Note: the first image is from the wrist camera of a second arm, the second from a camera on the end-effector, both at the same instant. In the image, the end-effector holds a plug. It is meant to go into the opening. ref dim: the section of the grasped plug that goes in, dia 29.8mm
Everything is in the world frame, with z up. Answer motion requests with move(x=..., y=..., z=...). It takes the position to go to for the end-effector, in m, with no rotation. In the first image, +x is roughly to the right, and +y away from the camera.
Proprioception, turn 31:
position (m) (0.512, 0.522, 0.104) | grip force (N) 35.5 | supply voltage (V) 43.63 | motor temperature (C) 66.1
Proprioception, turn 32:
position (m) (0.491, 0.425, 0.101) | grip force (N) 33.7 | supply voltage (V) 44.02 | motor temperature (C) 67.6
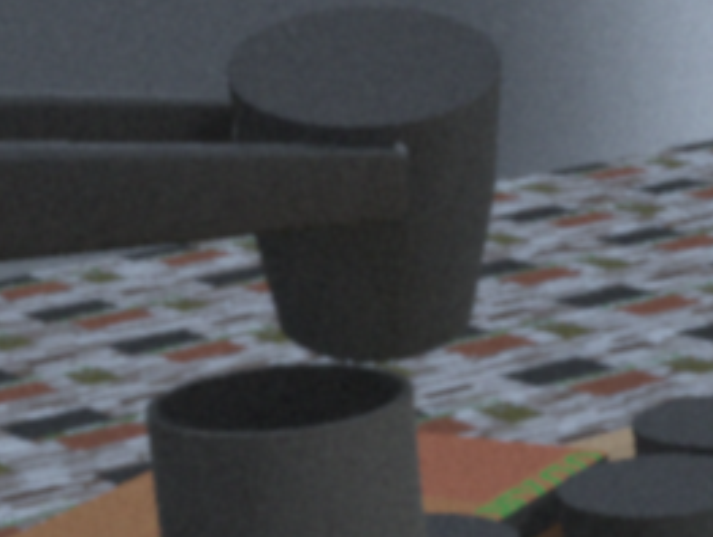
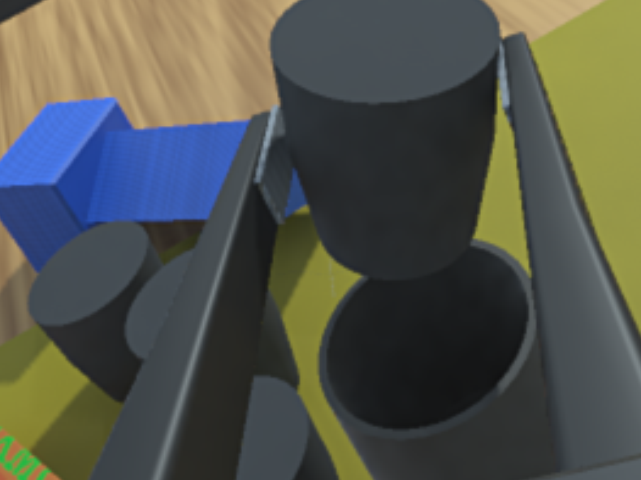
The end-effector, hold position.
move(x=0.491, y=0.425, z=0.101)
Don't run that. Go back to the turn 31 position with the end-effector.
move(x=0.512, y=0.522, z=0.104)
